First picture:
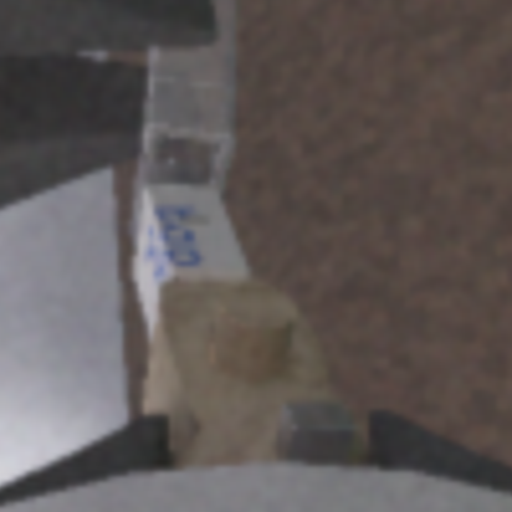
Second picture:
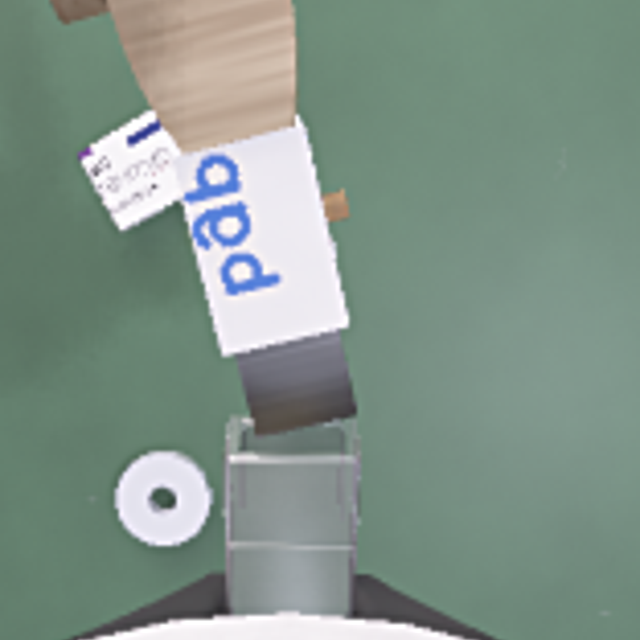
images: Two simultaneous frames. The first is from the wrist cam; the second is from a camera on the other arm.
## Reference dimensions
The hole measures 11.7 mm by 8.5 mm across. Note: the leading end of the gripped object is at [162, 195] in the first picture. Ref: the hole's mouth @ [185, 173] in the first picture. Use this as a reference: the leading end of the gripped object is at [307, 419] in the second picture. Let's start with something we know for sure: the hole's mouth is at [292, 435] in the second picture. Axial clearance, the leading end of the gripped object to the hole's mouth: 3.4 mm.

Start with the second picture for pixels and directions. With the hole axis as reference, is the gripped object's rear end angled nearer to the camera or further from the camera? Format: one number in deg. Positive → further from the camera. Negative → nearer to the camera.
10.5
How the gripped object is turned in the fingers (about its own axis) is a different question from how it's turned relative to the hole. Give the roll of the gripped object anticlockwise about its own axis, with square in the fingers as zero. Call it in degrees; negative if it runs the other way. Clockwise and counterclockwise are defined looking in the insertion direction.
-9.8
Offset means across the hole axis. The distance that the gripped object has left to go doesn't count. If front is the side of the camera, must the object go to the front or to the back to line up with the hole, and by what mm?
To the back, 2.8 mm.
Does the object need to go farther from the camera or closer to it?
Farther from the camera, by 2.8 mm.
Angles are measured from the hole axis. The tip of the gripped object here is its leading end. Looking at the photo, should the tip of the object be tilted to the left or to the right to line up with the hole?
To the left.
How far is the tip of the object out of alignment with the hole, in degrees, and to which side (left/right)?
14.2 degrees, right
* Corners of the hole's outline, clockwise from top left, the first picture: [160, 137], [220, 145], [208, 206], [150, 199]
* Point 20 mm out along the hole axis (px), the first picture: [179, 273]
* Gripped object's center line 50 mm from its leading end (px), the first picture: [235, 417]
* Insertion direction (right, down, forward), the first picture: [0.00, -0.70, 0.71]
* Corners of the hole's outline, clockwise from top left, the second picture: [243, 420], [341, 421], [344, 451], [240, 450]
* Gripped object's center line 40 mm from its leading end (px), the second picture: [219, 52]
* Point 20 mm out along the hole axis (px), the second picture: [294, 268]
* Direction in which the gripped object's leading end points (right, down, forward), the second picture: [0.24, 0.94, 0.24]
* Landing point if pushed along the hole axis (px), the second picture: [307, 446]
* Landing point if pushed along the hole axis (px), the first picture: [163, 179]
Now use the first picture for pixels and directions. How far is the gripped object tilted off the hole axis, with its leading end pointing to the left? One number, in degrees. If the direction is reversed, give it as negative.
11.4
